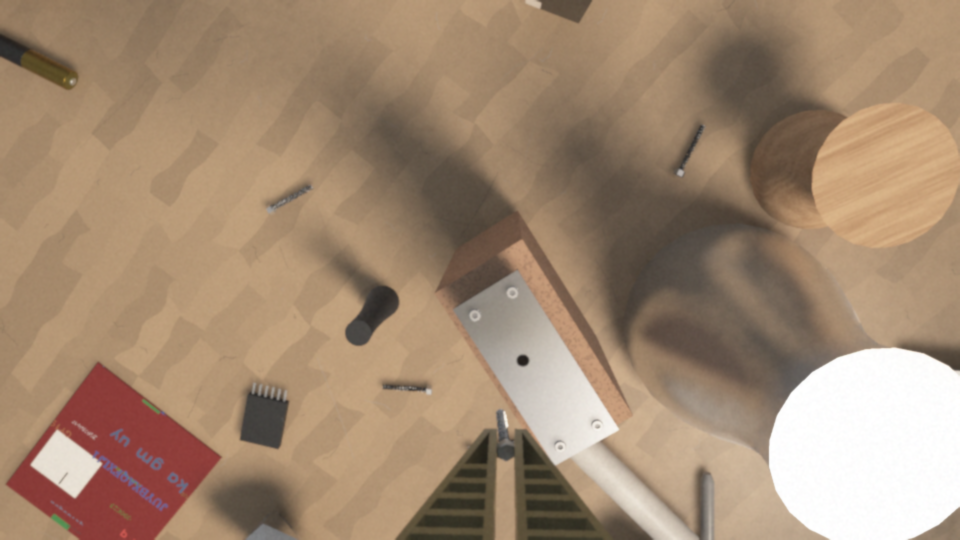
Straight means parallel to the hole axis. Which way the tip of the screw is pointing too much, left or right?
It points too much to the left.
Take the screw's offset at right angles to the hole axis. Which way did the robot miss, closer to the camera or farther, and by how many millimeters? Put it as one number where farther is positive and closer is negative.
+7 mm
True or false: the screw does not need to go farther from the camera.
True
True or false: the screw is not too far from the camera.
False
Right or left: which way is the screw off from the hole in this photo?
It's off to the left.
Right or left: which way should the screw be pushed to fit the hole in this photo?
It should be pushed to the right.
